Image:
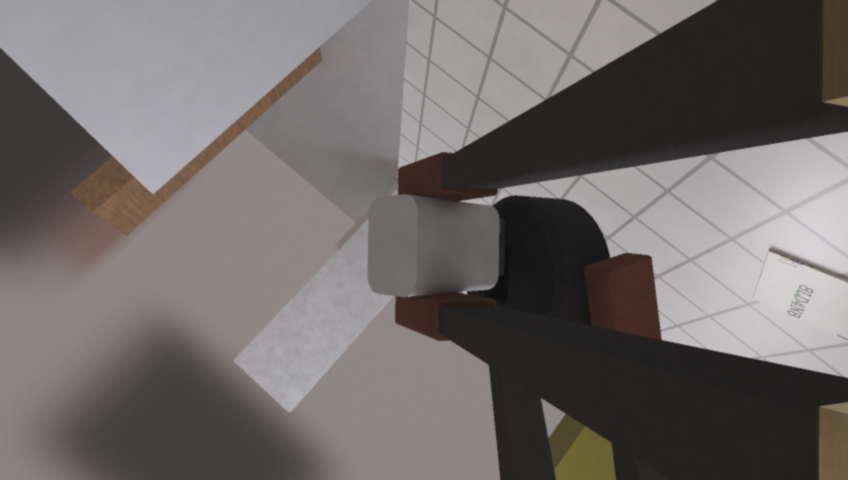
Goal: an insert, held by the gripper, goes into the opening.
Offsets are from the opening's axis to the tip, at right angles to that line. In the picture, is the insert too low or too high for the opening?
It's too high in the picture.
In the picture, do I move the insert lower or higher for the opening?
Move it lower in the picture.
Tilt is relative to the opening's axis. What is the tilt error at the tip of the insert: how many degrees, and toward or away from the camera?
18° away from the camera
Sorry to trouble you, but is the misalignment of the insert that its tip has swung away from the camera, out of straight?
Yes
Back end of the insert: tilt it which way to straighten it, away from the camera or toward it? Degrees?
Away from the camera, 18°
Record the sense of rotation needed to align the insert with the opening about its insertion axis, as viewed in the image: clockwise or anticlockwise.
clockwise
